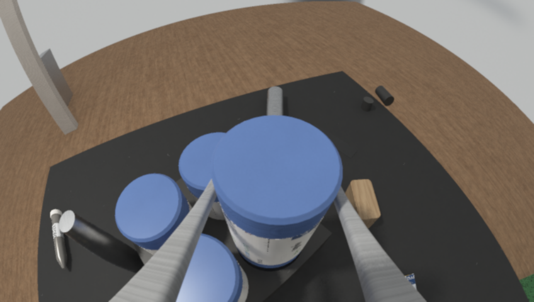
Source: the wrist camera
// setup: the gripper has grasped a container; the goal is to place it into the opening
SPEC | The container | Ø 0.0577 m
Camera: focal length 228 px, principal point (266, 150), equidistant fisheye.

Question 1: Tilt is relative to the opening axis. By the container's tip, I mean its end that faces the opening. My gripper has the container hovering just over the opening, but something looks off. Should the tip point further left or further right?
Further right.
